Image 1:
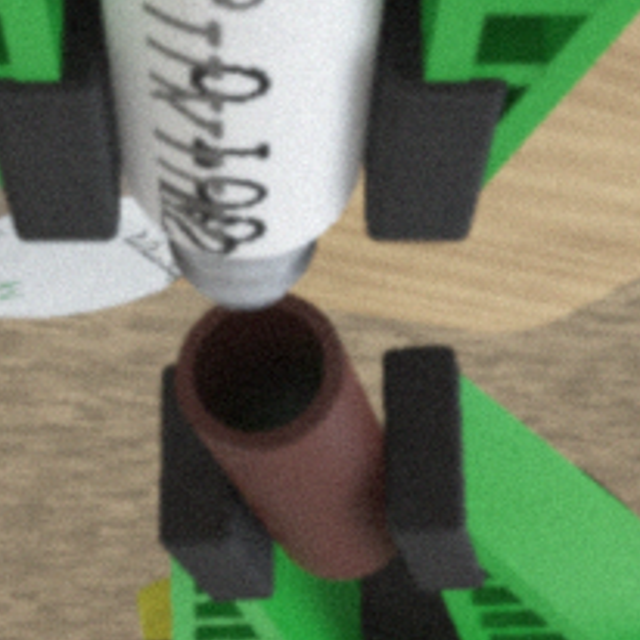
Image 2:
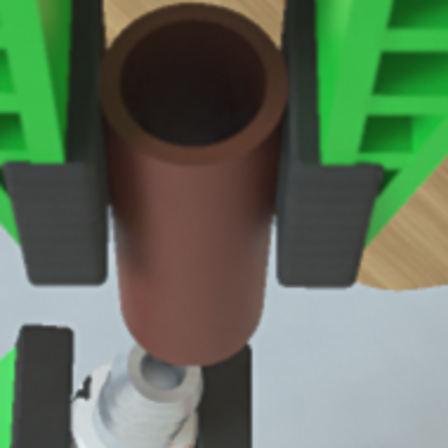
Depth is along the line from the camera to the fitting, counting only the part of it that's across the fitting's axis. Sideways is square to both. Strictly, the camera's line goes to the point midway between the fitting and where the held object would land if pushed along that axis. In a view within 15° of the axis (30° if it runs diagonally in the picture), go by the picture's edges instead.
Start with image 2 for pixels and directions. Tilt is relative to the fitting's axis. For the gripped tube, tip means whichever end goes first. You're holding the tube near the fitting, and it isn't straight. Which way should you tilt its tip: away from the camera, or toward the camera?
toward
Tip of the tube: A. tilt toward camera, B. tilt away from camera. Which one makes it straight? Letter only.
A
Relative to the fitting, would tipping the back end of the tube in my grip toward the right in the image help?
Yes
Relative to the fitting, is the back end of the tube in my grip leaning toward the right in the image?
No
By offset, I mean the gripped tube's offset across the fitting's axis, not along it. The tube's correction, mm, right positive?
0.8 mm
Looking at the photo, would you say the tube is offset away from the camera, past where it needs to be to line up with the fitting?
No
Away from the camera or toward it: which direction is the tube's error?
Toward the camera.
